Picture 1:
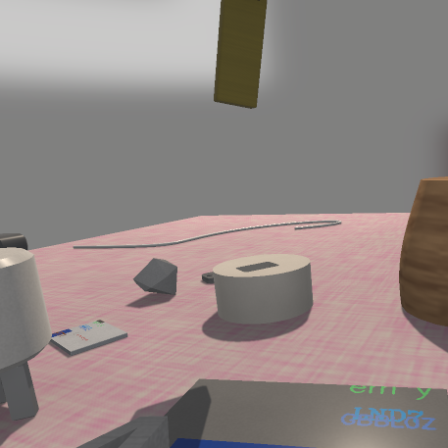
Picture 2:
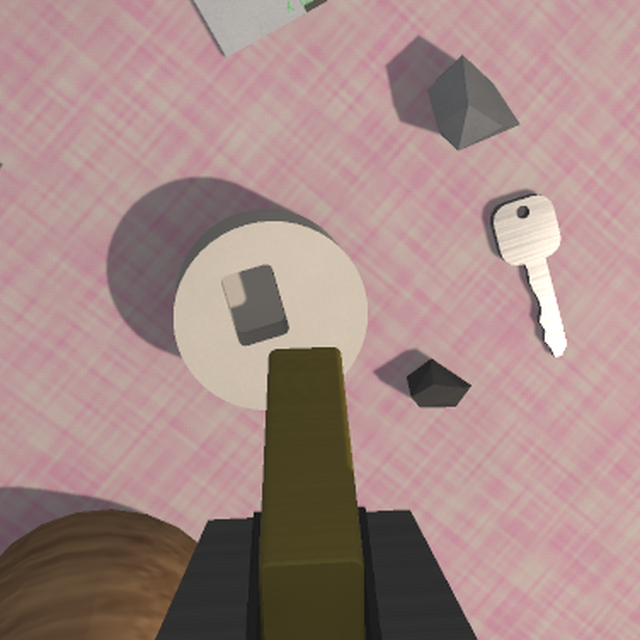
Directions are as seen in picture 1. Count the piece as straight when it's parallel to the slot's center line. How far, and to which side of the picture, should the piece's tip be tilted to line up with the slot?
11° to the right
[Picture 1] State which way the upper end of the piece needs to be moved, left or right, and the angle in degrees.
Left, 11 degrees
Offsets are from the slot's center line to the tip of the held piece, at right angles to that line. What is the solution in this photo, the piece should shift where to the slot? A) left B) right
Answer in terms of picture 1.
B
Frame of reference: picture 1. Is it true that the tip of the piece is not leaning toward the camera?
Yes
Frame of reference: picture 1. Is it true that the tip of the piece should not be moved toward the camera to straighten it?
No
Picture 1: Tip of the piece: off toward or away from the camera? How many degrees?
Away, 4°
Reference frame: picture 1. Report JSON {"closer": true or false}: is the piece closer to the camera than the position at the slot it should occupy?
{"closer": false}
